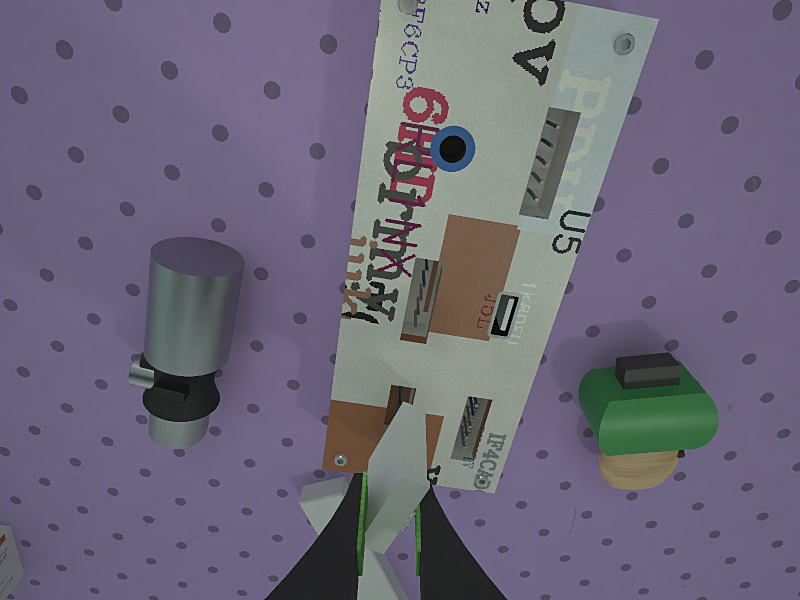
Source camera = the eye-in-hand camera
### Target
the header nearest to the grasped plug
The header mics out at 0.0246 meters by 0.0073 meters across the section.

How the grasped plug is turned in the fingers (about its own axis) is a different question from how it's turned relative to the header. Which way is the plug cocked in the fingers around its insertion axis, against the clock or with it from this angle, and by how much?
With the clock, 25°
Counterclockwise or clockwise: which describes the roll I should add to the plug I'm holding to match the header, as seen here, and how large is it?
Counterclockwise, 16°.
